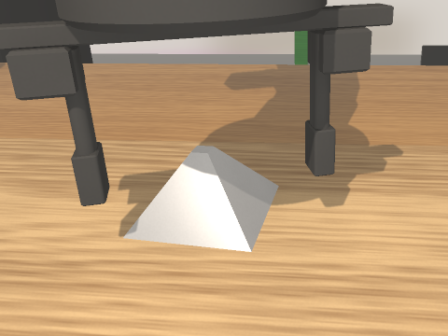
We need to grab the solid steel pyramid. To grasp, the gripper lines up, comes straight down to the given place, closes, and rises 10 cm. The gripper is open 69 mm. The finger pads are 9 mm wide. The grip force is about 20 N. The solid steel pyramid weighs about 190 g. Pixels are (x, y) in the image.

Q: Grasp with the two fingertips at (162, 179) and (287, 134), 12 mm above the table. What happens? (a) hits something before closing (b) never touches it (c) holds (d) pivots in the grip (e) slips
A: a
